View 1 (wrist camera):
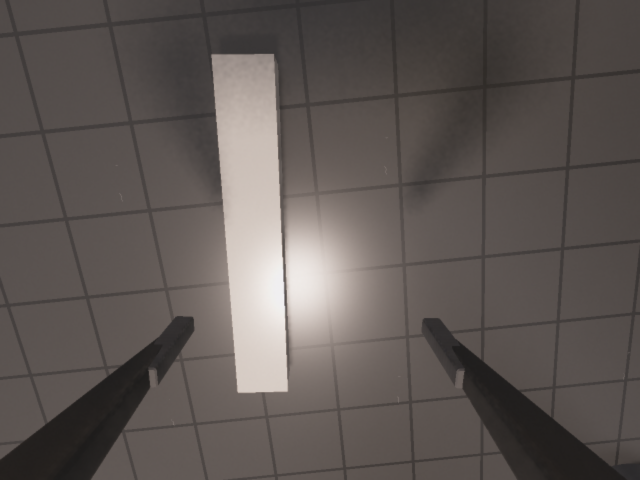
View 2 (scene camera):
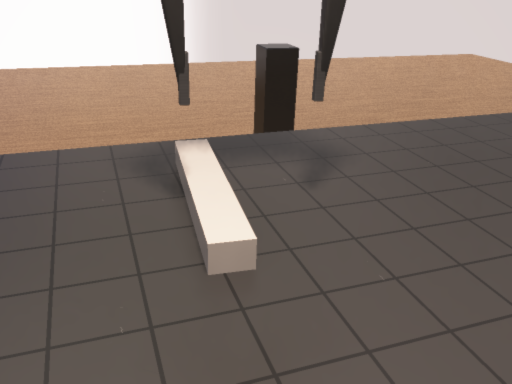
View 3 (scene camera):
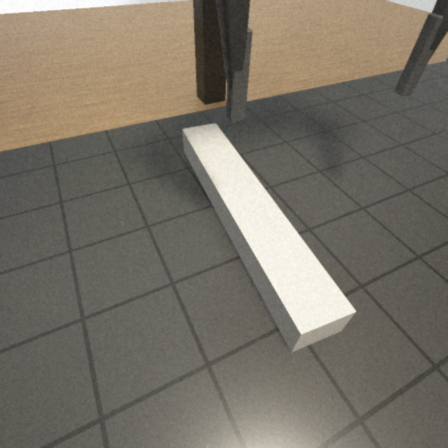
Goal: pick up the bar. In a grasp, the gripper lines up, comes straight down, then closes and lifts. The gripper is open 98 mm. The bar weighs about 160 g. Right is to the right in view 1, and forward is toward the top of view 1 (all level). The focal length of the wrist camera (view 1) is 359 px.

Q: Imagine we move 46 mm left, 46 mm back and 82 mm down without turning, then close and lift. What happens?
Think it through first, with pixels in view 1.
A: Open fingertips: [170, 330] and [314, 331]
Their height above the table: 14 mm
Way in: clear.
The fingers overlap it by 11 mm from their tips.
Width at the pads: 33 mm
Once gripped, the pads press on it head-on.
Weight: about 160 g
Center of mass: [256, 237], 65 mm horizontally from the middle of where it's gripped
The pads can hold that.
Answer: It's held firmly, and lifts cleanly.
